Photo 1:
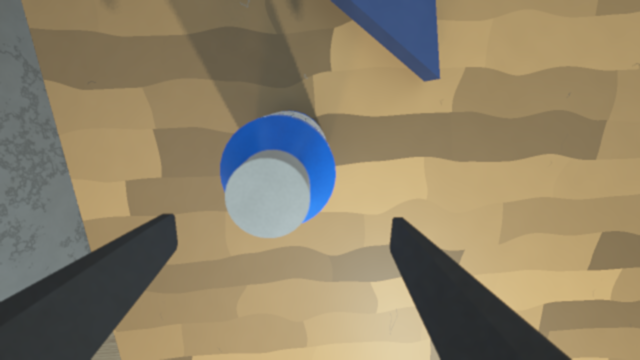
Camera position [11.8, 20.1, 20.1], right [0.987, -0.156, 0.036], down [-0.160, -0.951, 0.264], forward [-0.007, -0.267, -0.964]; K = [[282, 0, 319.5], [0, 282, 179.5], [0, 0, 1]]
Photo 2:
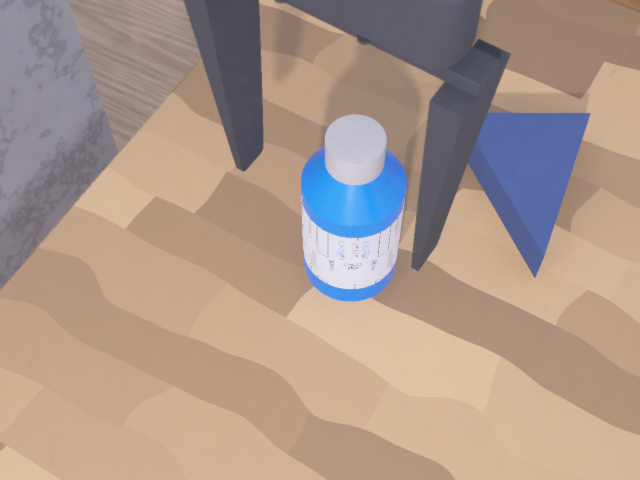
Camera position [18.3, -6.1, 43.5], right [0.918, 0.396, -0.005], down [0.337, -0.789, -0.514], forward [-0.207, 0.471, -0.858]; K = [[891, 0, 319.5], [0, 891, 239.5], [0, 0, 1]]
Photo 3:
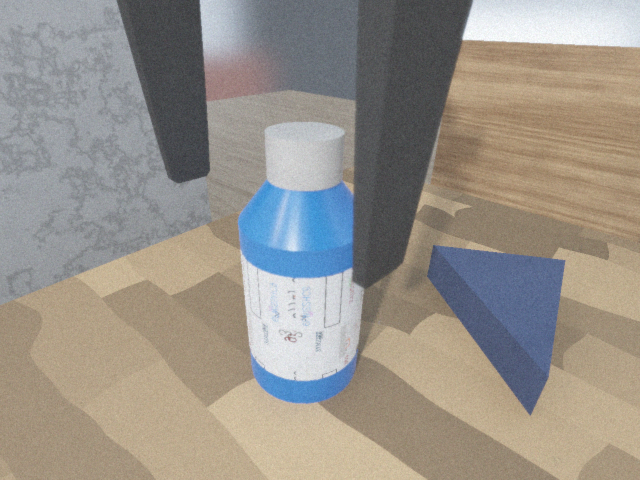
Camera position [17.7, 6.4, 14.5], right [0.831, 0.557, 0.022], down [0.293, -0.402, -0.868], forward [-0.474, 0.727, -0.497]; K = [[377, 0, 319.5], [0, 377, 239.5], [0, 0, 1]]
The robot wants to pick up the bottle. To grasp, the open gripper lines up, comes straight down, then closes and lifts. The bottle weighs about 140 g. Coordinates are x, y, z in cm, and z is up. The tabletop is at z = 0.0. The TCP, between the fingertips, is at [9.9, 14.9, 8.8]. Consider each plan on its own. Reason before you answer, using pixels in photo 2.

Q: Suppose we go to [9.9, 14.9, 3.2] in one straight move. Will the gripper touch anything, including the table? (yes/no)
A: Path of the gripper's tip: [334, 207] to [333, 266]
Height above the table: 8.8 cm to 3.2 cm
Nothing is in the way.
Answer: no

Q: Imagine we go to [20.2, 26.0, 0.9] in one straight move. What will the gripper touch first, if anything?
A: Path of the gripper's tip: [334, 207] to [573, 193]
Height above the table: 8.8 cm to 0.9 cm
After 3.6 cm, a finger hits the bottle at [310, 156].
Answer: The bottle

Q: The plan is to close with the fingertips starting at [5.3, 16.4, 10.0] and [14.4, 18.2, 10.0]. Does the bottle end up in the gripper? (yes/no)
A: Open fingertips: [257, 135] and [453, 169]
Their height above the table: 10.0 cm
Way in: clear.
The fingers overlap it by 1.2 cm from their tips.
Width at the pads: 2.7 cm
Once gripped, the pads press on it head-on.
Weight: about 140 g
Center of mass: [352, 215], 0.1 cm horizontally from the middle of where it's gripped
The pads can hold that.
Answer: yes
